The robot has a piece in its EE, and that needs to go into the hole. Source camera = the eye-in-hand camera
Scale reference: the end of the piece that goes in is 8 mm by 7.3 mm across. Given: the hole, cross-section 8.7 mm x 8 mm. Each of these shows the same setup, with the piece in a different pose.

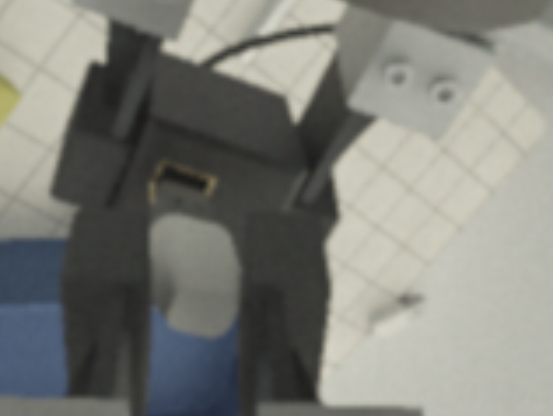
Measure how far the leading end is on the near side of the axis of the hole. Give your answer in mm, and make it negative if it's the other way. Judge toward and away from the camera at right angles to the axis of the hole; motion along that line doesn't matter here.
-1
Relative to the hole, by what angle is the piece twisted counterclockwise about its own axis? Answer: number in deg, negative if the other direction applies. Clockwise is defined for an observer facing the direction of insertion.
0
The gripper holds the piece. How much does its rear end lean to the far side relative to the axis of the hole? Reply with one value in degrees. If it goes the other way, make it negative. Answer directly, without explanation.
+3
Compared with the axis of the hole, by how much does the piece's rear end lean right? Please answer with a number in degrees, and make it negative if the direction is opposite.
+7

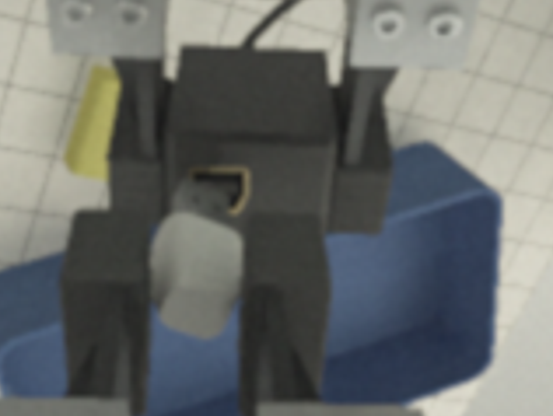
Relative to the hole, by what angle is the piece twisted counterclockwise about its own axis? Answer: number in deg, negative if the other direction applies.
-23
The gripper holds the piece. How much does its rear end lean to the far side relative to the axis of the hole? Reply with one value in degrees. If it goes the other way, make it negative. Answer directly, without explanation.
-3
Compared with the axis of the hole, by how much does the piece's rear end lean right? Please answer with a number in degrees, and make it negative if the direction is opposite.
+2
